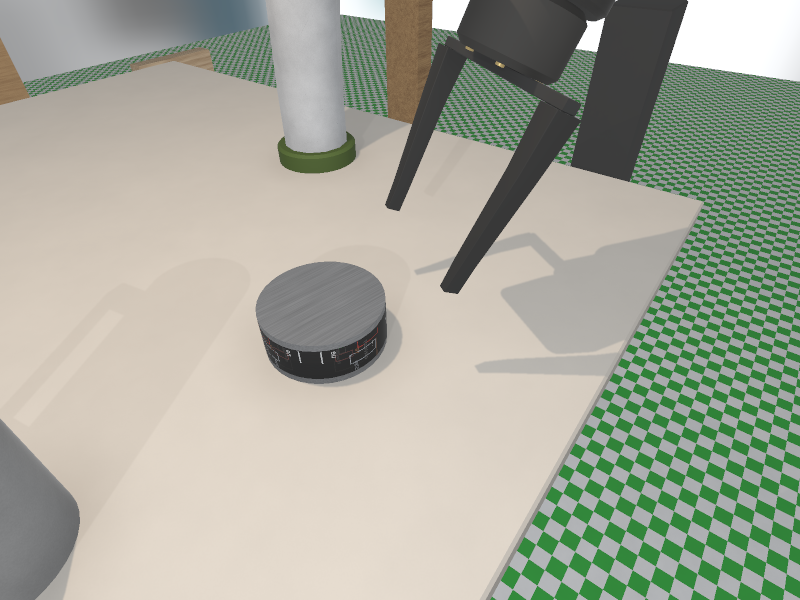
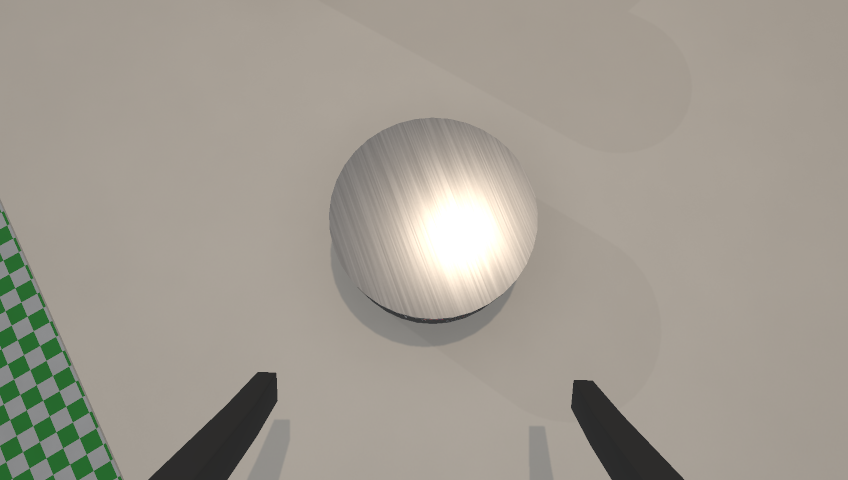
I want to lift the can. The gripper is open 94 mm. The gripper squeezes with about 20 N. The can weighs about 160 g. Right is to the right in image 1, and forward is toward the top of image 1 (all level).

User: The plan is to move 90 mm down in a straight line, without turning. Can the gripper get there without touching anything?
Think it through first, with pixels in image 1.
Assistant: Path of the gripper's tip: [417, 244] to [416, 340]
Height above the table: 64 mm to -26 mm
After 63 mm, a finger hits the table at [448, 359].
Answer: No
